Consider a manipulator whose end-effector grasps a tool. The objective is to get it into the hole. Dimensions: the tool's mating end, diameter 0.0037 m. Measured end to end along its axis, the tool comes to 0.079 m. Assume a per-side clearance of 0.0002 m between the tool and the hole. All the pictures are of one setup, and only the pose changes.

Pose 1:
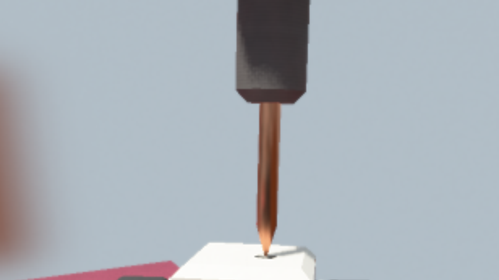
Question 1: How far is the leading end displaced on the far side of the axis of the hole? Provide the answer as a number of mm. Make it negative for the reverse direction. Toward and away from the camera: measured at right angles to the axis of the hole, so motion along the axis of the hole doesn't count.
0.0
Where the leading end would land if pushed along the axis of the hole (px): (265, 256)
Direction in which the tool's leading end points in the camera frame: [-0.03, 0.98, 0.20]

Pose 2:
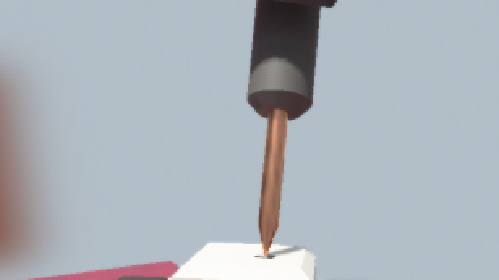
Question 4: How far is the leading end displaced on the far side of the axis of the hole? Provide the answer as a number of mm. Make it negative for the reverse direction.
-0.1
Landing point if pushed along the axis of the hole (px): (265, 256)
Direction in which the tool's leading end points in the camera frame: [-0.09, 0.99, -0.12]

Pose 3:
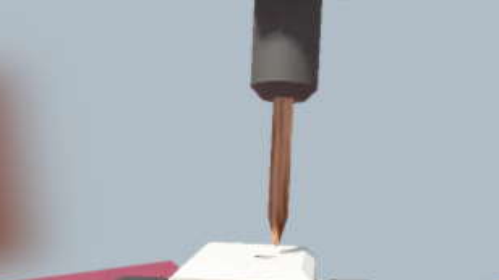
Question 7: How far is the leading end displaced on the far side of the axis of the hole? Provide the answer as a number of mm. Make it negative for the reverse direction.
3.0
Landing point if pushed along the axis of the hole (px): (276, 254)
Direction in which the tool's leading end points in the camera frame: [-0.05, 1.00, 0.08]

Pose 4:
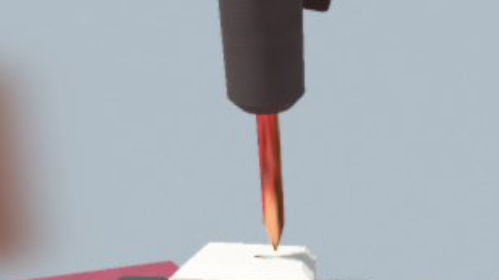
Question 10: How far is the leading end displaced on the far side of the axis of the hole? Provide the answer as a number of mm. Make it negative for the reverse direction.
-0.2
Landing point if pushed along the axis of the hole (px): (275, 257)
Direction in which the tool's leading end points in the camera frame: [0.06, 0.83, 0.55]
